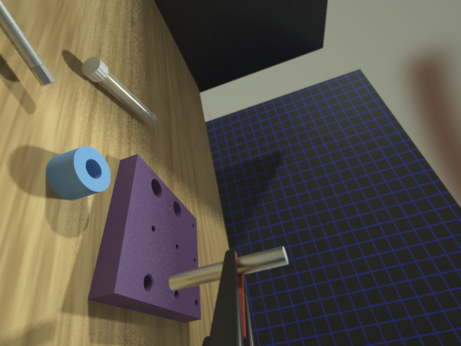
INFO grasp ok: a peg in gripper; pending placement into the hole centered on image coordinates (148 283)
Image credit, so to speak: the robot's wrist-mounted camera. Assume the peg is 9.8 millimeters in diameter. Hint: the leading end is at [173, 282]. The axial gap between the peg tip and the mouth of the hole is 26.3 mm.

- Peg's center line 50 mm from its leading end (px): [247, 264]
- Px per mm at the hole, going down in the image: 1.5
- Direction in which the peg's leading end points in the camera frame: [-0.91, 0.32, 0.25]
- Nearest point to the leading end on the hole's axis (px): [182, 274]
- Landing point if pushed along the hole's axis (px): [136, 291]

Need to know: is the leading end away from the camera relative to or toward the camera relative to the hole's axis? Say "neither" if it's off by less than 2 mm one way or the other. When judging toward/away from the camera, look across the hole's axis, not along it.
Toward

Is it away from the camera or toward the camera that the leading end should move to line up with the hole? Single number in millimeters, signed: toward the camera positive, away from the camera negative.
-15.5

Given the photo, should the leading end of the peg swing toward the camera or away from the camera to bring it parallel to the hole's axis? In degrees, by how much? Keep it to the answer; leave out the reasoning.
Toward, 7 degrees
